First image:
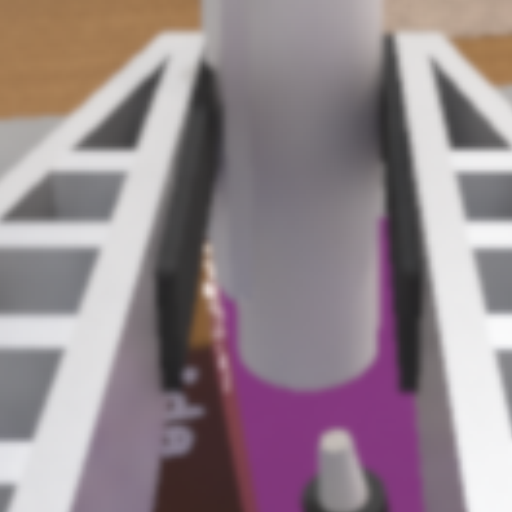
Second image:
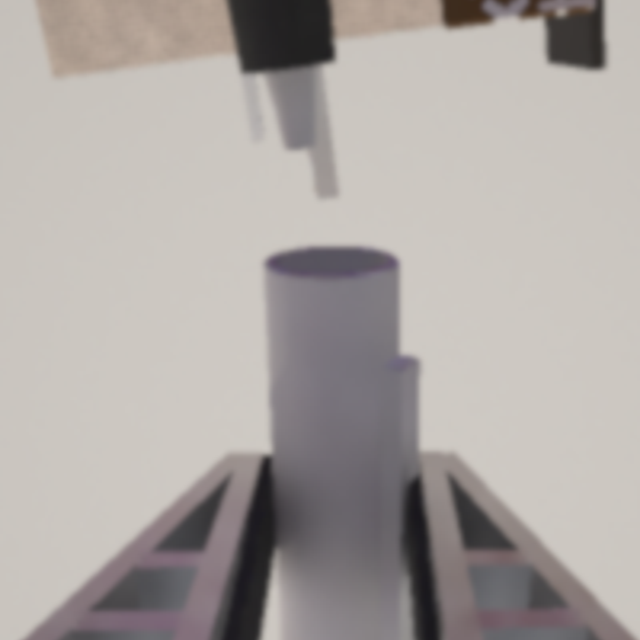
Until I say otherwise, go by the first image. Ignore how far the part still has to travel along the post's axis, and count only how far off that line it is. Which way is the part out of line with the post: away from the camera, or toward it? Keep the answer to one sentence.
It is out of line away from the camera.
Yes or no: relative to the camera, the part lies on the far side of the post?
Yes
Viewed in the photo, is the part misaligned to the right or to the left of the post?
Left
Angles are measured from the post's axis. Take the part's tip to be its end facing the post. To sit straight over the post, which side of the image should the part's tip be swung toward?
Right
